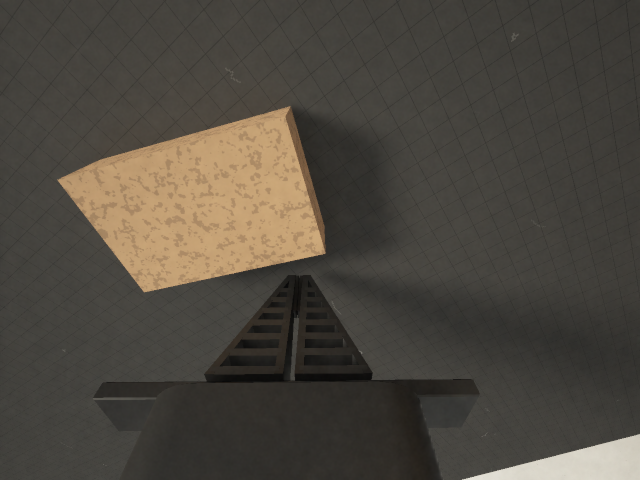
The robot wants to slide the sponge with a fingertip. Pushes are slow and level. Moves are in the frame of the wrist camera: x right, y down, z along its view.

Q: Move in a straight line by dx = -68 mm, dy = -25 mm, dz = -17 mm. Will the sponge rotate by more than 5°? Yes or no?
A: Yes

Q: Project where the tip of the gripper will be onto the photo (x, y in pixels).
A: (157, 231)

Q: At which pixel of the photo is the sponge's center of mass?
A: (211, 206)

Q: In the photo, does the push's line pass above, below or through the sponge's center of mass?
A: Below it

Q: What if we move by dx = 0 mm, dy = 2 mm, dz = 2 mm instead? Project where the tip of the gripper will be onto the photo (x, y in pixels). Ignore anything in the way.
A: (299, 281)

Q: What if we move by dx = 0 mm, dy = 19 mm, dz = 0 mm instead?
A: (299, 313)
